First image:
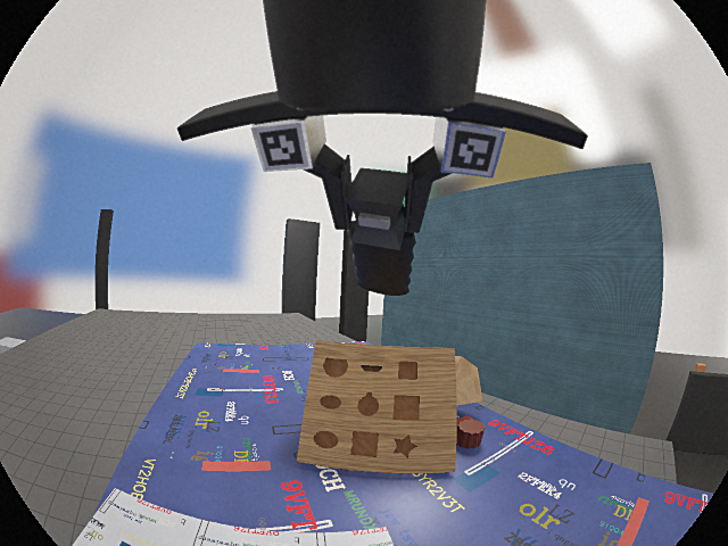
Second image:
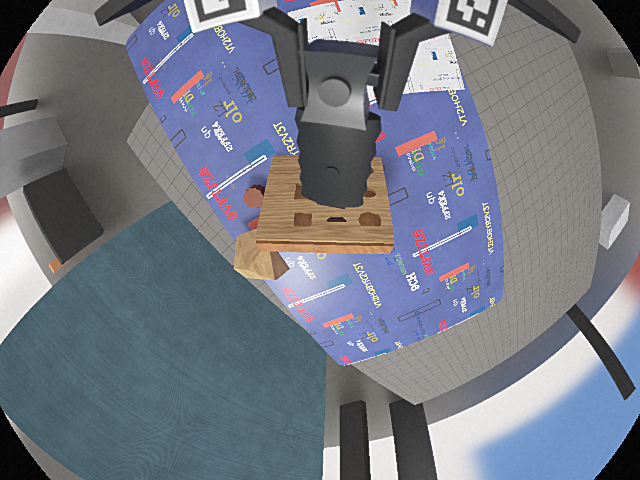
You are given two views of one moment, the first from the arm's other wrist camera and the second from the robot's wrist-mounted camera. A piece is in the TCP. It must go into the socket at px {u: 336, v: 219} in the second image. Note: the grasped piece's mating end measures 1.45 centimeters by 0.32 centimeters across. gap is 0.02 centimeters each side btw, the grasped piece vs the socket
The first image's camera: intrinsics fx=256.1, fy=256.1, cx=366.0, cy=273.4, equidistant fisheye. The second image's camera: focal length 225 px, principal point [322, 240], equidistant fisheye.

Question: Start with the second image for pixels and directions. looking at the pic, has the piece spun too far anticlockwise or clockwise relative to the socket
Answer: clockwise
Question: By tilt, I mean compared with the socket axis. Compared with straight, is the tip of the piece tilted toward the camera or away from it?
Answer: The tip is tilted 2° toward the camera.
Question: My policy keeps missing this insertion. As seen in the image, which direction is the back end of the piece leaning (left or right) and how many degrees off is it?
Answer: Right, 2 degrees
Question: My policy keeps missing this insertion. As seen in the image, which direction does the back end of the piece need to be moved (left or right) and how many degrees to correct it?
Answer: Left, 2 degrees
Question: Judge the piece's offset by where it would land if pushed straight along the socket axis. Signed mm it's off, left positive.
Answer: 4 mm
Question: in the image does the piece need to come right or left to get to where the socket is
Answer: right
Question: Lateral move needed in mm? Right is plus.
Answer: 4 mm
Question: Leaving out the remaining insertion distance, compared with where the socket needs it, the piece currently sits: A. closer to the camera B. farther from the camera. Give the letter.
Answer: A
